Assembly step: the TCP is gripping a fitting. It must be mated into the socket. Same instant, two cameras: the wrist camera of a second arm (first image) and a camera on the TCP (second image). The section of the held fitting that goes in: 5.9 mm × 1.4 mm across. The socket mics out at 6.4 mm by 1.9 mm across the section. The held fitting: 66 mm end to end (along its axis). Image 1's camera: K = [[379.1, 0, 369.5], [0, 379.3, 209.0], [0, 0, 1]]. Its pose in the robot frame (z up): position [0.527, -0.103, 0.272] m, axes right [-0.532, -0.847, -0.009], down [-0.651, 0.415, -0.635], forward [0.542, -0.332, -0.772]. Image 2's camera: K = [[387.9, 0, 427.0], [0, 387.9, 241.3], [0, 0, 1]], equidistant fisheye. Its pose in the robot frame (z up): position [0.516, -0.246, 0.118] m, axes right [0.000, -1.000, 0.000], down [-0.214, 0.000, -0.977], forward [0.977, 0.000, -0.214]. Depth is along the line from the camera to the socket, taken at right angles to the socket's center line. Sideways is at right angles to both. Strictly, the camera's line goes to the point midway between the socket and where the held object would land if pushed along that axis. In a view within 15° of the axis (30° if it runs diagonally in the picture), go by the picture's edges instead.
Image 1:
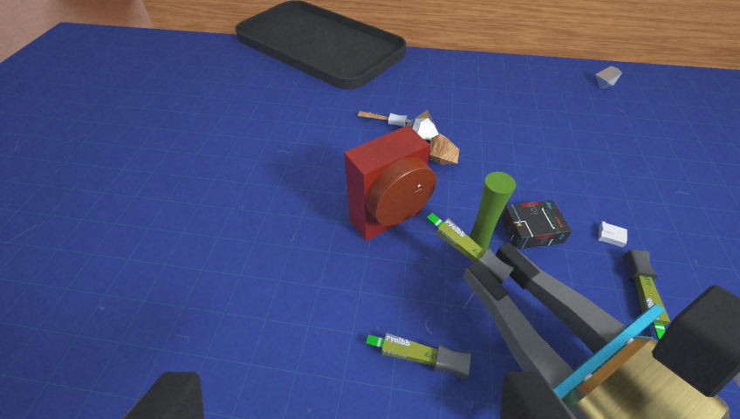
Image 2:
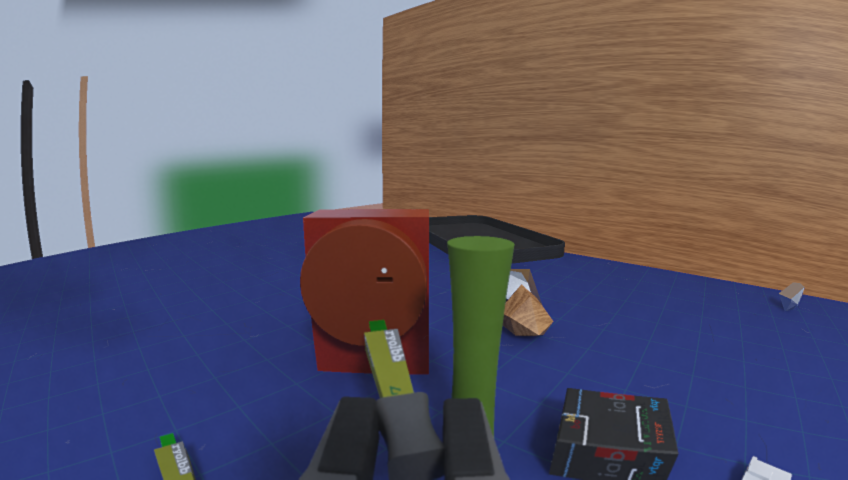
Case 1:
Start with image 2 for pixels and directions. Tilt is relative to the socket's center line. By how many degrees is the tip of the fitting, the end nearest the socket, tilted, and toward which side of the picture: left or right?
18° to the left
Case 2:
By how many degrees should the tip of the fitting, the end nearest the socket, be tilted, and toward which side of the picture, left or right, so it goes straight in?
18° to the right
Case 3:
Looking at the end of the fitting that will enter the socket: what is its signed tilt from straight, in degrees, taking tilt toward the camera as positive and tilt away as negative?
6°
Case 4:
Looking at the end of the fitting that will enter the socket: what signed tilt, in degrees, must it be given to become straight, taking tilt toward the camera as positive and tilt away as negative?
-6°
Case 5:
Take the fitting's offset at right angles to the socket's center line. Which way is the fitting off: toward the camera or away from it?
Away from the camera, 10.9 mm.
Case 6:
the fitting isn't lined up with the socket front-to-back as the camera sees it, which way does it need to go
forward, toward the camera
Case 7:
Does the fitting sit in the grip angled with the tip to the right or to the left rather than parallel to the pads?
left
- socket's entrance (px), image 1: (418, 189)
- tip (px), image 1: (429, 215)
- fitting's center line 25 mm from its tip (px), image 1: (456, 238)
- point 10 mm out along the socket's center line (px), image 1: (426, 198)
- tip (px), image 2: (376, 321)
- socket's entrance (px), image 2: (384, 280)
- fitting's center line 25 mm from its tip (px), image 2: (388, 364)
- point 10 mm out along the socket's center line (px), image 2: (381, 288)
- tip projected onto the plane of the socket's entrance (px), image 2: (381, 305)
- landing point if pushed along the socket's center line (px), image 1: (415, 200)
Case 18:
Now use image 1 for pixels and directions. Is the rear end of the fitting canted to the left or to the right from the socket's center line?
right
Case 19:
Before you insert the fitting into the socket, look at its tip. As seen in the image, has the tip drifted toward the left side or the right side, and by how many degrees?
The left side, 7 degrees
